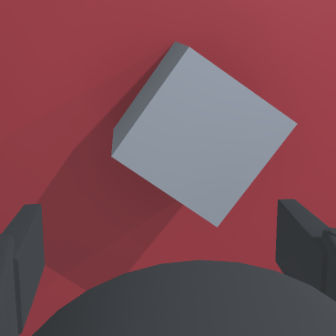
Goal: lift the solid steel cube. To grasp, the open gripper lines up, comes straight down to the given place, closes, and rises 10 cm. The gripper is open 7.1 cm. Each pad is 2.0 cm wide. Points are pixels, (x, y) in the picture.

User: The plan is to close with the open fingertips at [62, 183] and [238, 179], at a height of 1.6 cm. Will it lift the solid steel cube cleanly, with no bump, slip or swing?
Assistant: No.
